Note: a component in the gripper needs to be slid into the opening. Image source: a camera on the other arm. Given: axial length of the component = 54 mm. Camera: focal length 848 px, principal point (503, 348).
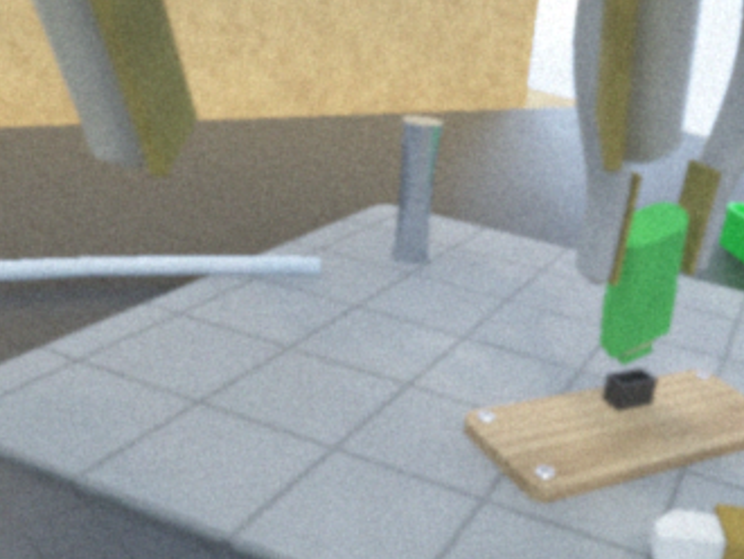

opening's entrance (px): (632, 376)
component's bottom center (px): (632, 354)
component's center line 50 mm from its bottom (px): (648, 234)
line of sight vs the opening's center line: 64.8°
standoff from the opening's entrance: 7 mm
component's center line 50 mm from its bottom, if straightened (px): (667, 193)
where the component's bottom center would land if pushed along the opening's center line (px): (628, 373)

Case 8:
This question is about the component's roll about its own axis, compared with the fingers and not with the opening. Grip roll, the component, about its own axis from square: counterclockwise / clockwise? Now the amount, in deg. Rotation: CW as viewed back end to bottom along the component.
Can't tell exactly from this view: somewhere between 10.0° clockwise and 20.0° counterclockwise. A closer look or another angle would help.

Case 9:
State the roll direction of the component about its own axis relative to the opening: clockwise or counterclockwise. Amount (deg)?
Hard to tell from this view: probably between 20.0° clockwise and 9.0° counterclockwise. I'd look again from closer, or from another side.

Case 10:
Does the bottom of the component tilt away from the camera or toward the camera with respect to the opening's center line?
away
